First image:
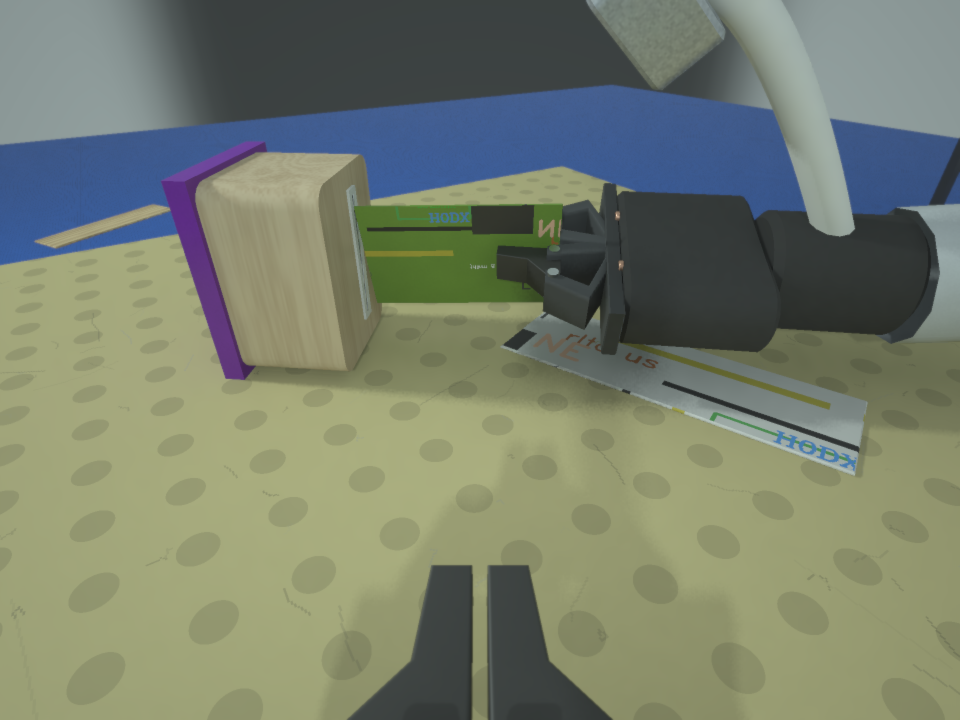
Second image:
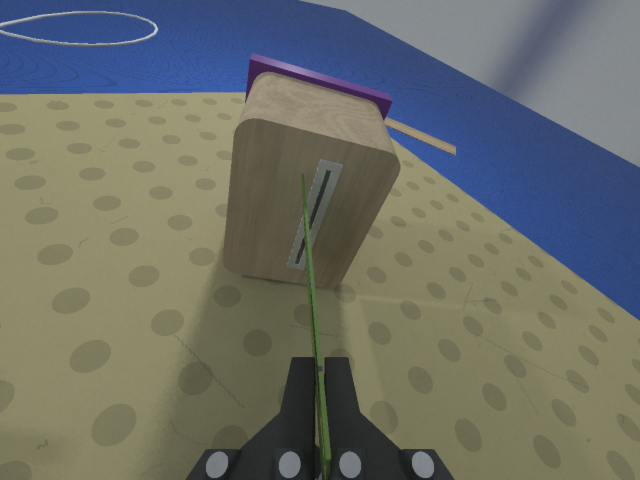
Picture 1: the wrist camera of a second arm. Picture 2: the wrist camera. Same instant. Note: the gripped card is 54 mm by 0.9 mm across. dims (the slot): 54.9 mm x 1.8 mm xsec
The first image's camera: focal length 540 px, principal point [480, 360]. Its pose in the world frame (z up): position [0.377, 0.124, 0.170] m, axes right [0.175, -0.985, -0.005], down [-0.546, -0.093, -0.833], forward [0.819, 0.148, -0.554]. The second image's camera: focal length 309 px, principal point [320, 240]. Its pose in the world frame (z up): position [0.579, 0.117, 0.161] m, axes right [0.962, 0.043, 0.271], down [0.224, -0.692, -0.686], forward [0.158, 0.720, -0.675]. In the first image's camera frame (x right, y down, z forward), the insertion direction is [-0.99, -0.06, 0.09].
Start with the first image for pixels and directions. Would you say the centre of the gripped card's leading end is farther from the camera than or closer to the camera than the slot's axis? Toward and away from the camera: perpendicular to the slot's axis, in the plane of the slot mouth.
closer
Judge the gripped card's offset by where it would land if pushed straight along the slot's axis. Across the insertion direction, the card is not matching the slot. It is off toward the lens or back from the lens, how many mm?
Toward the lens, 2 mm.
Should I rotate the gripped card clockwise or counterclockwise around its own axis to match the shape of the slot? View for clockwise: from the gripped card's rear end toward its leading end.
clockwise
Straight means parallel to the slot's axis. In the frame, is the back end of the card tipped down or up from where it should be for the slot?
up
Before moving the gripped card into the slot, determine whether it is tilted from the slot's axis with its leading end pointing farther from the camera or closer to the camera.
closer
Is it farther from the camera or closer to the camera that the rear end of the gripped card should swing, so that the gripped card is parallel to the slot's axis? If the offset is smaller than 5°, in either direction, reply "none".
none
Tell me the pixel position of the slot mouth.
[361, 256]
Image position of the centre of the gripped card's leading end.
[366, 258]
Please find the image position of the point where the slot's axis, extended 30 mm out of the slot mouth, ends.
[426, 258]
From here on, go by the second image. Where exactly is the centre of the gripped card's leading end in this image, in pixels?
[305, 228]
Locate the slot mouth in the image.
[310, 224]
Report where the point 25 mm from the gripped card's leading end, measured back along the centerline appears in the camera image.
[308, 274]
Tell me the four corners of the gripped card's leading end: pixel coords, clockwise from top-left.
[301, 176], [304, 176], [307, 267], [306, 267]
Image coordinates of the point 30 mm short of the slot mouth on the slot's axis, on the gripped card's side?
[310, 279]
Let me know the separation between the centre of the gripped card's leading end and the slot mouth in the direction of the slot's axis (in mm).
3
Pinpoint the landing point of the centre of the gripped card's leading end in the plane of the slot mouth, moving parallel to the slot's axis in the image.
[305, 223]
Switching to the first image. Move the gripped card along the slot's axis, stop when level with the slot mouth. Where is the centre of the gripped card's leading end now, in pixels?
[359, 258]
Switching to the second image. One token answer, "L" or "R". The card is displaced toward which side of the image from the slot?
L
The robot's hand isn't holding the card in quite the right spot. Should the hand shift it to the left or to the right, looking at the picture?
It should shift it to the right.
